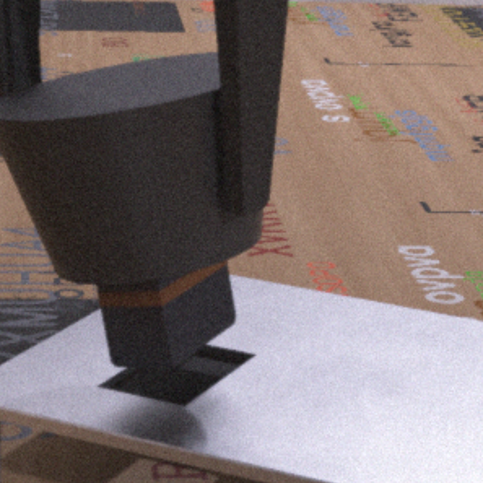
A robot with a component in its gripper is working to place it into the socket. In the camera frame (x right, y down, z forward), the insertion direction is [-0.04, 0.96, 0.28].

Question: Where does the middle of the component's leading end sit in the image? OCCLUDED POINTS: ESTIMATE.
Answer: (176, 345)
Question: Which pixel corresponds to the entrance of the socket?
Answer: (179, 370)
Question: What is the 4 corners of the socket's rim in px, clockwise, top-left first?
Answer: (103, 386), (175, 339), (250, 355), (182, 403)
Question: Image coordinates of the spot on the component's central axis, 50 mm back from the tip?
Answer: (131, 95)
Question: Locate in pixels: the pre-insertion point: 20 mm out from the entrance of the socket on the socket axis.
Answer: (181, 274)
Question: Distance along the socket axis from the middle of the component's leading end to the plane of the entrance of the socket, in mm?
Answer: 7.3 mm
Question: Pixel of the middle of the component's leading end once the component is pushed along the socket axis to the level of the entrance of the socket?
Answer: (175, 379)
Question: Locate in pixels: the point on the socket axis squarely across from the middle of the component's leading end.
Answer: (179, 335)
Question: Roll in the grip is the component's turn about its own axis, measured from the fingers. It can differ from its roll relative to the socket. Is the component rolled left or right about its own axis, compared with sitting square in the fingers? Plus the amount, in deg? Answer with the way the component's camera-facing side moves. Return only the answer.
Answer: Right, 13°
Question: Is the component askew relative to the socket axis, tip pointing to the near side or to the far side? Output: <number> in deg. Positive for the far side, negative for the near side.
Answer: -3
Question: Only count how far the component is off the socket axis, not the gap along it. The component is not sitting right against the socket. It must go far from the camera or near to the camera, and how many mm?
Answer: Far from the camera, by 5.2 mm.
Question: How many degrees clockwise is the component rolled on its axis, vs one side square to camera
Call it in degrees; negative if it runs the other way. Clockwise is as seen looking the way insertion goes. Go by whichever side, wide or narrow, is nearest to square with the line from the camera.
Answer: 33
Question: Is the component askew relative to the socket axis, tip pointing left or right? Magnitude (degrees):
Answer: Right, 11°
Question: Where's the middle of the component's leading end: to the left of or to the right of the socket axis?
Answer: Left
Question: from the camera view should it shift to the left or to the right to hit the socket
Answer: to the right
